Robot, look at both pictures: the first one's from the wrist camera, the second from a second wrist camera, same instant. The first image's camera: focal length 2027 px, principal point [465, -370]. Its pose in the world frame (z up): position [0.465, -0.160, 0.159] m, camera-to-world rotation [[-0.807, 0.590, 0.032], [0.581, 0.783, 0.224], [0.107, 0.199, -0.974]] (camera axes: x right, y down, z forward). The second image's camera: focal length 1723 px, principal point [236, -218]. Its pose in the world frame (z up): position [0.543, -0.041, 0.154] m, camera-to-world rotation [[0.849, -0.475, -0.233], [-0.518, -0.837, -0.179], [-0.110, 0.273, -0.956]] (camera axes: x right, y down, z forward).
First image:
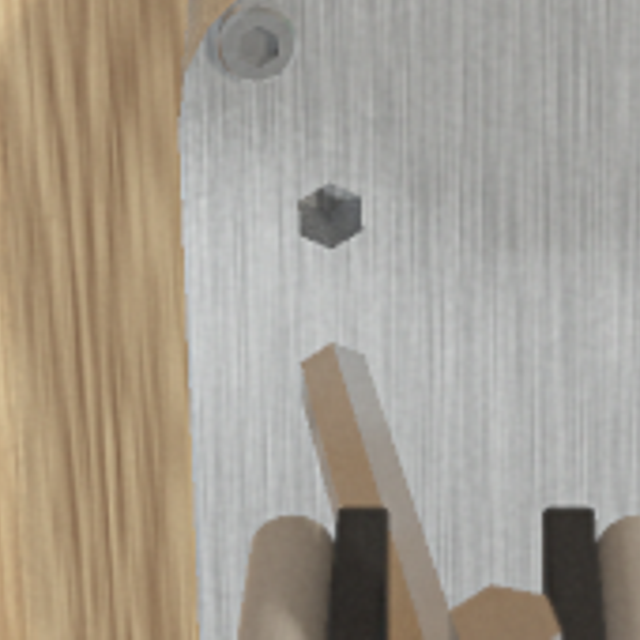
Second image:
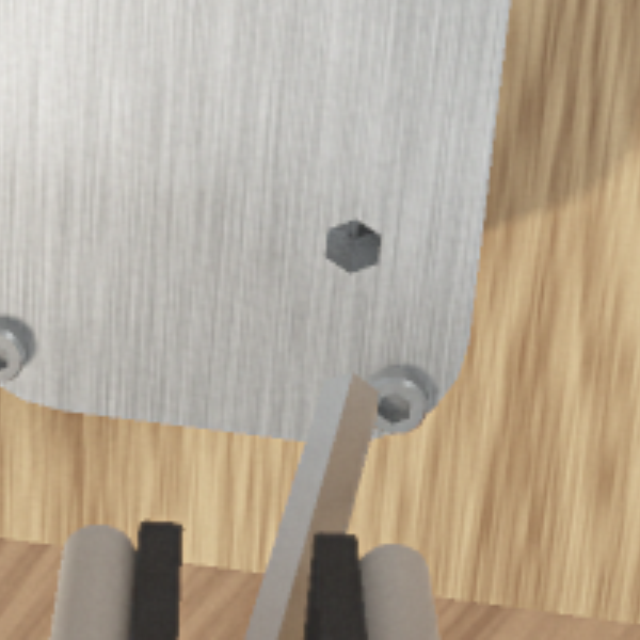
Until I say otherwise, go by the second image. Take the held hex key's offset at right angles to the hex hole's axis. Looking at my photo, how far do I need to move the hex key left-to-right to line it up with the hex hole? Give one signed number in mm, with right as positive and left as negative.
-0.7 mm
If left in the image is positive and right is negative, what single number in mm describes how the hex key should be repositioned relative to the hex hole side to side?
+0.7 mm
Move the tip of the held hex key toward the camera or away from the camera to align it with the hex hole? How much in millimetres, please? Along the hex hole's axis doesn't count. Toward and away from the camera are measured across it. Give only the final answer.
toward, 0.1 mm
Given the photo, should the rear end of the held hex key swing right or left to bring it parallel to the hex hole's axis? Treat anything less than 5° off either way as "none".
right
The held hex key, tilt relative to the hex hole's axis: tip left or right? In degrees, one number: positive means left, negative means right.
-7
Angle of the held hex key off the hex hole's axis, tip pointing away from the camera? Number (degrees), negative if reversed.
0
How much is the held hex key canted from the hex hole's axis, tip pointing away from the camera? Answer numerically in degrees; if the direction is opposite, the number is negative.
0
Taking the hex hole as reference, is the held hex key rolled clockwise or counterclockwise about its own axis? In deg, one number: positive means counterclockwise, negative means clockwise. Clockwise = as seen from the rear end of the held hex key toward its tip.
0
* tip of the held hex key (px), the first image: [331, 373]
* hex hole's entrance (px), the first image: [330, 216]
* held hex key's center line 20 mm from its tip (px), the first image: [397, 590]
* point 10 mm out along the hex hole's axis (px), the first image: [336, 291]
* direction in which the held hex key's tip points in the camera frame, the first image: [-0.23, -0.19, 0.95]
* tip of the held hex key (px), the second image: [350, 397]
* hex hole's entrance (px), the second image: [353, 246]
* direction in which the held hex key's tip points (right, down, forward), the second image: [0.23, -0.26, 0.94]
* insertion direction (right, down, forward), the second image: [0.11, -0.27, 0.96]
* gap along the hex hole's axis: 19.5 mm
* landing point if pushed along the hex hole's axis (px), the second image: [362, 248]
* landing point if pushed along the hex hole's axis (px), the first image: [319, 215]
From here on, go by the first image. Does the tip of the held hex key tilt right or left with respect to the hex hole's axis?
left
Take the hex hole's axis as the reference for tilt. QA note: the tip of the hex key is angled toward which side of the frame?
Left
